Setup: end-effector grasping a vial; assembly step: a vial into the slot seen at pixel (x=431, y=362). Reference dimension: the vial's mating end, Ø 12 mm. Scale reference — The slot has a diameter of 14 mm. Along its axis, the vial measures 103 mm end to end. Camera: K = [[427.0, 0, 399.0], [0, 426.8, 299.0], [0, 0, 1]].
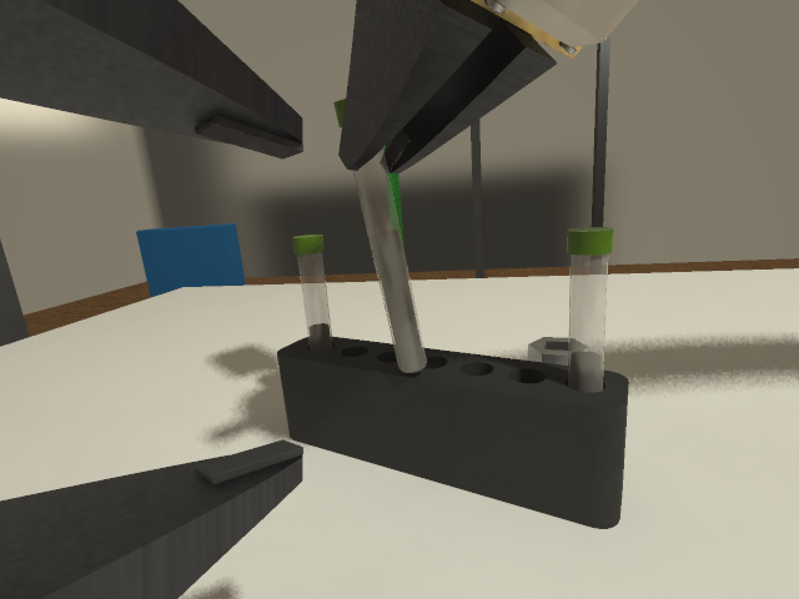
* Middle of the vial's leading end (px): [413, 365]
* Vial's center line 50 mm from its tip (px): [388, 251]
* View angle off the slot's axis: 67°
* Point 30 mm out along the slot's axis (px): [427, 296]
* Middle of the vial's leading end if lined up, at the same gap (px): [431, 354]
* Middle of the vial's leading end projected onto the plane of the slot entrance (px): [413, 374]
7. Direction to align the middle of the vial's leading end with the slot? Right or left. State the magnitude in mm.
Right, 8.1 mm
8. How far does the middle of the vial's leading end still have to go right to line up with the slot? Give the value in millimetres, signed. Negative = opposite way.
8.1
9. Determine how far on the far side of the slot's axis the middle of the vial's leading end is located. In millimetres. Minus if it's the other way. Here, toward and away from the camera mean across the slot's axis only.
-12.1
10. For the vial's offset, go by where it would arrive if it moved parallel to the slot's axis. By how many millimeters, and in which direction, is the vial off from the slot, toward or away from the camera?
12.1 mm toward the camera
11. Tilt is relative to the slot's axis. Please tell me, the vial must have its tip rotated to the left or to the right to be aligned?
To the left.
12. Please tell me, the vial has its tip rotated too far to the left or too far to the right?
Too far to the right.
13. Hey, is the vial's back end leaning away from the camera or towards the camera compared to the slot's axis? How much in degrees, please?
Towards, 8°
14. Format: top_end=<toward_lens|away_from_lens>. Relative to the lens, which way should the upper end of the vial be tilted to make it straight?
top_end=away_from_lens
